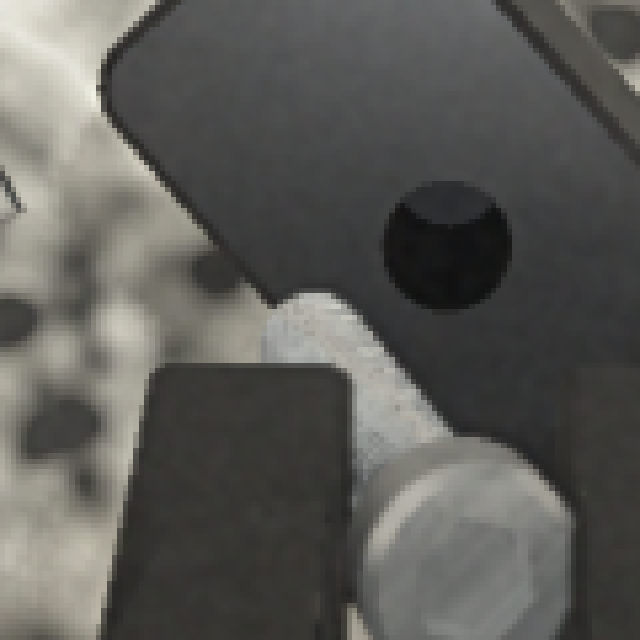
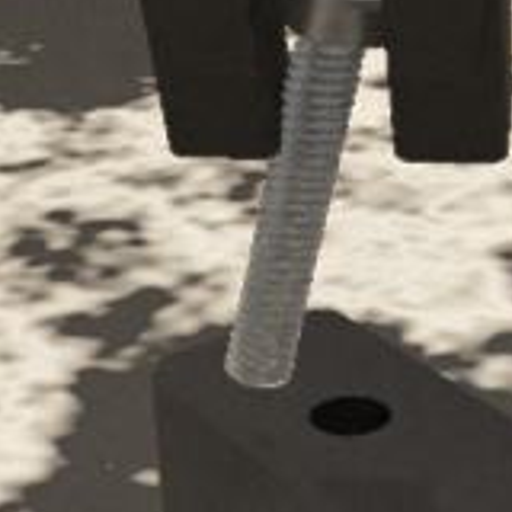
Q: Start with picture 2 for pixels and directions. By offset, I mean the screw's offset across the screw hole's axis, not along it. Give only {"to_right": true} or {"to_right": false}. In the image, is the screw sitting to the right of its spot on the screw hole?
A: {"to_right": false}
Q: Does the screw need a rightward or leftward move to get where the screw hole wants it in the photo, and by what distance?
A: Rightward, 8 mm
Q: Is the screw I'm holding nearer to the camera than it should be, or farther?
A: It's nearer than it should be.
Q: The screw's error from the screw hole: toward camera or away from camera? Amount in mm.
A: Toward camera, 3 mm.
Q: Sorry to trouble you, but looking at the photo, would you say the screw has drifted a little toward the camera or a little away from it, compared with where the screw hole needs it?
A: toward
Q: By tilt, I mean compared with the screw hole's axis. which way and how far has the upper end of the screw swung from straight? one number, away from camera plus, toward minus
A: -2.6°
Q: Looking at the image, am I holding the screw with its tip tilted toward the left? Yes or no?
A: Yes
